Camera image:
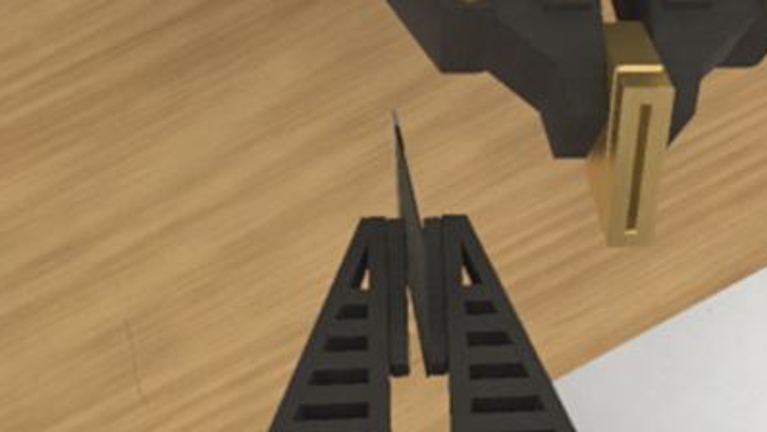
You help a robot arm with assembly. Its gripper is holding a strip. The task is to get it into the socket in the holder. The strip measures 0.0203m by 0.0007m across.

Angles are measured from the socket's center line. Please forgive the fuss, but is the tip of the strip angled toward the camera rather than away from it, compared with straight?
Yes

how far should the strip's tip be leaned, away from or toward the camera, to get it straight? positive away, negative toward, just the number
+2°

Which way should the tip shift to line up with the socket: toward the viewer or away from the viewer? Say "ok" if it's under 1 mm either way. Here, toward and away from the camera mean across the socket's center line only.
Away

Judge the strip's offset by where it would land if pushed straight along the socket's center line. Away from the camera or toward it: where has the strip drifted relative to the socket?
Toward it

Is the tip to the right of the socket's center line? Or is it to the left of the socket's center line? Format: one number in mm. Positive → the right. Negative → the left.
-33.8

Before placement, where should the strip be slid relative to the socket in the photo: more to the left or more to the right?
It should be slid more to the right.

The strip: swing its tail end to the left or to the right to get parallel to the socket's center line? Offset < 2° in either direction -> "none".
Left

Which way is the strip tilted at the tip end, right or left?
Left
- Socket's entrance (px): (638, 171)
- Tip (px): (396, 175)
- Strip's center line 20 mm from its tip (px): (414, 260)
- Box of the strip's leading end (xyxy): [390, 111, 401, 233]
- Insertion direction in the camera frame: [-0.08, -0.62, 0.78]
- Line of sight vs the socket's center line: 34°
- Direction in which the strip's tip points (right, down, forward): [-0.18, -0.62, 0.76]
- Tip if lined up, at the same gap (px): (641, 178)
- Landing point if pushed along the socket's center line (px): (396, 168)
